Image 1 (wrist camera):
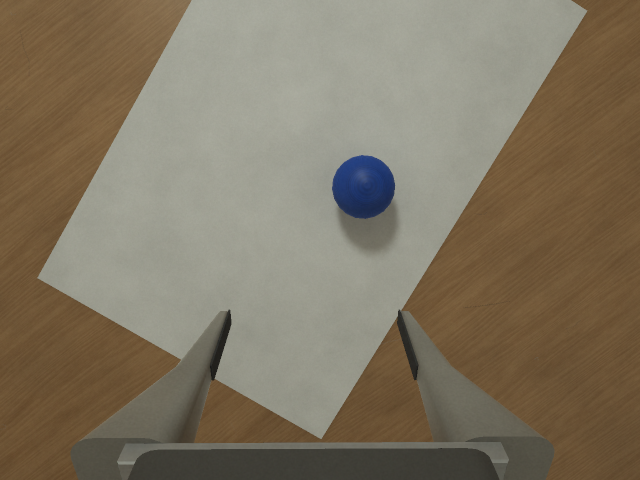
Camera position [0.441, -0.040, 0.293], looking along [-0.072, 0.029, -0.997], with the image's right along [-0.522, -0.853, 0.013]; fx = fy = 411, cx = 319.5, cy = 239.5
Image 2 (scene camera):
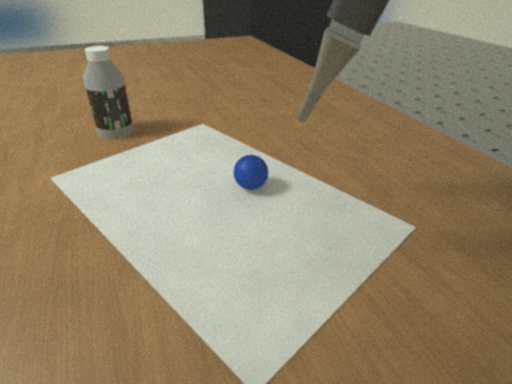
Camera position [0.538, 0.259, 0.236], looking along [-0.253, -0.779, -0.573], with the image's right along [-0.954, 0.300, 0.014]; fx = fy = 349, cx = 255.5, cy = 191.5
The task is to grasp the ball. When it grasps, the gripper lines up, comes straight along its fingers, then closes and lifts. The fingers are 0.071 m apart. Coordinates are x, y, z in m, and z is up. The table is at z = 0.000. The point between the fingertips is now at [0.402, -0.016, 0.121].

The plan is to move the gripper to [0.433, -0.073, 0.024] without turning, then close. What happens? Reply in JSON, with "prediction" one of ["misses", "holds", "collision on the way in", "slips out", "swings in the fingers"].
{"prediction": "holds"}
